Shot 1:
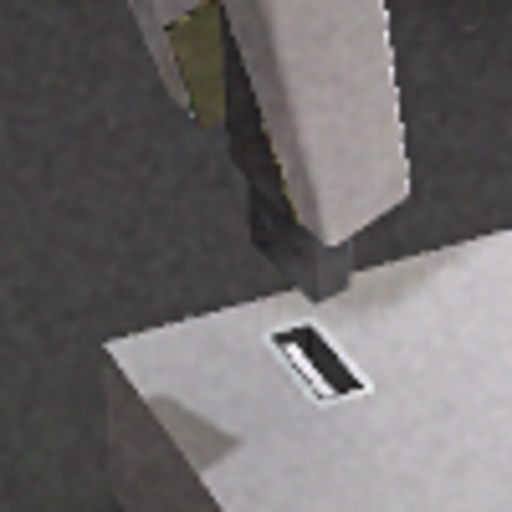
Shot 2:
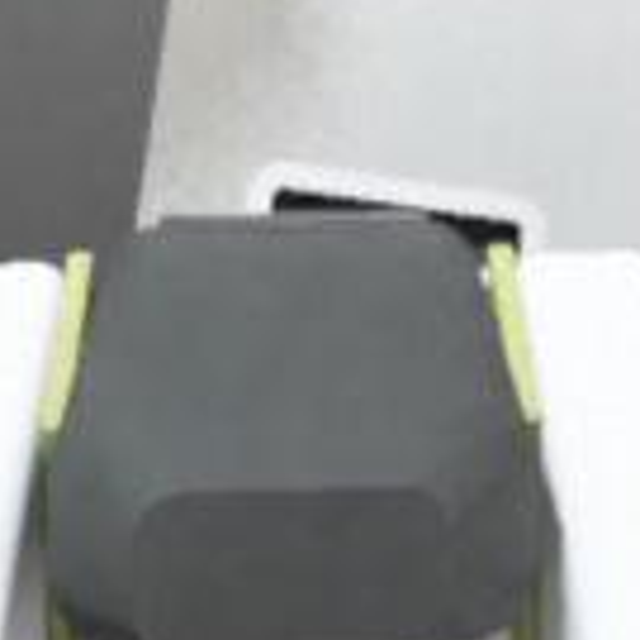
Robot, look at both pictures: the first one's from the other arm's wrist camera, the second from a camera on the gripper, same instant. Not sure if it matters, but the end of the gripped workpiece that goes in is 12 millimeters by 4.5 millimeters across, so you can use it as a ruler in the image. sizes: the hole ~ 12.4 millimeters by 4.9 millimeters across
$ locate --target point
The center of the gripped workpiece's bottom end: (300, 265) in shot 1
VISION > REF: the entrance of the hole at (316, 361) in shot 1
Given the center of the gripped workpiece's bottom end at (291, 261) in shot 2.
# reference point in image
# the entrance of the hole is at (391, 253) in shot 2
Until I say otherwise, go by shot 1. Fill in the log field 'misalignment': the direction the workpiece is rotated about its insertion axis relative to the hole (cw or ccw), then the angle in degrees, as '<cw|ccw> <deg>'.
ccw 8
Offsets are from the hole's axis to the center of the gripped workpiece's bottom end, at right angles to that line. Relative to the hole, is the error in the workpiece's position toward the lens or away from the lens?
Away from the lens
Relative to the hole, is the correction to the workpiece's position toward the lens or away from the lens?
Toward the lens
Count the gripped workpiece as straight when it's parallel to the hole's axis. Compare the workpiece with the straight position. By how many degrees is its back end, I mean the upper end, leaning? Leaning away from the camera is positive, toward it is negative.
-9°
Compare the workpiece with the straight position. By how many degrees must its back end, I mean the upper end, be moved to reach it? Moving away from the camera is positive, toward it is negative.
+9°
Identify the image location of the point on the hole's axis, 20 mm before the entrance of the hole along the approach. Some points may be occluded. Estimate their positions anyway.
(317, 200)
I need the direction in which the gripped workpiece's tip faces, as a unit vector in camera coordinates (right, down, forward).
[0.02, 0.72, 0.69]
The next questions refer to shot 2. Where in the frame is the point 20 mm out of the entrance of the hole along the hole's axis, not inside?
(355, 298)
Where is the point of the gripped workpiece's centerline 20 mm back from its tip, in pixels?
(292, 366)
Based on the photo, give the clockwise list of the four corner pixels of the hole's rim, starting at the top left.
(272, 184), (524, 221), (510, 323), (258, 286)
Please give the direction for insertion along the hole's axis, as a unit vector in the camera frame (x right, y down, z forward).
[0.05, 0.11, 0.99]
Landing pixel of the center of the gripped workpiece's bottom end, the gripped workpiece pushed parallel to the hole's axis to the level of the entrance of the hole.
(313, 242)
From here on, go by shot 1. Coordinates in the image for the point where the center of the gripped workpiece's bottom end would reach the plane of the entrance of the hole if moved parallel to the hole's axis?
(299, 342)
